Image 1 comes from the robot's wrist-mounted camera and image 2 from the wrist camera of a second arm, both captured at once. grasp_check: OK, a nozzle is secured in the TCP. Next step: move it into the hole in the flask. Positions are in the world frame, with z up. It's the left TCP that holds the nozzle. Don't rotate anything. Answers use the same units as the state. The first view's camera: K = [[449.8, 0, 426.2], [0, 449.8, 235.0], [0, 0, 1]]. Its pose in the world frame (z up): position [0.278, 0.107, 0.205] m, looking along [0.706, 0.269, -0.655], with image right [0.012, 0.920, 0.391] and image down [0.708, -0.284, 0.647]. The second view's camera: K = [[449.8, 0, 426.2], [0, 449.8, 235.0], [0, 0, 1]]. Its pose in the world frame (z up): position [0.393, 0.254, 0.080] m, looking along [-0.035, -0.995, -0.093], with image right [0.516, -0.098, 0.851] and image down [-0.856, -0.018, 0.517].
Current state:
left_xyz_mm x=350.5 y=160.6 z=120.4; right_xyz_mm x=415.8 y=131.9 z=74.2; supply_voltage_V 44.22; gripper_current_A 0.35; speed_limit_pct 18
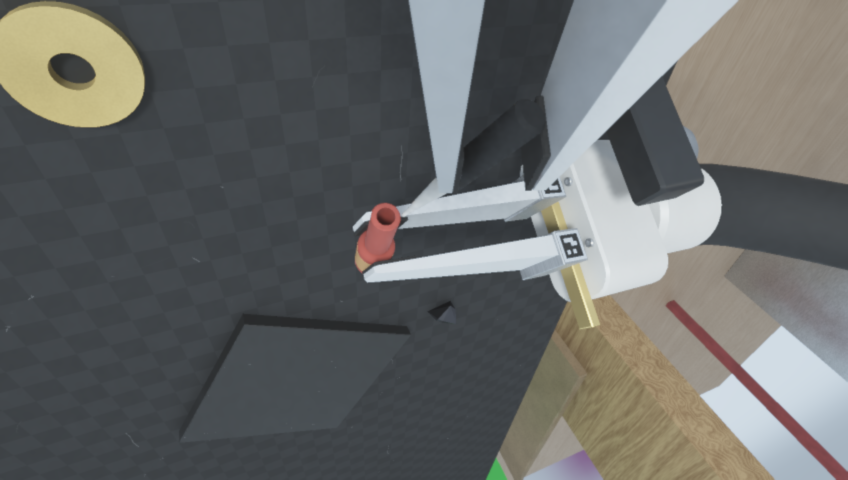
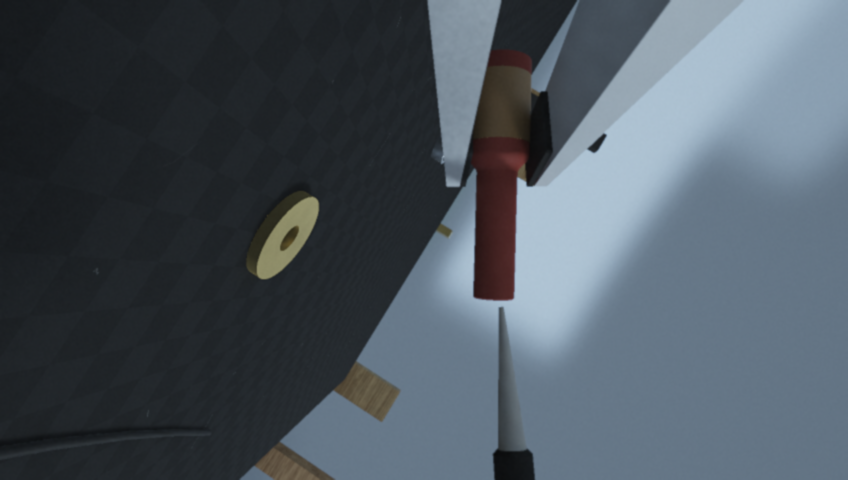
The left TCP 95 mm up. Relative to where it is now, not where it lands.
x=0.0 y=0.0 z=95.0
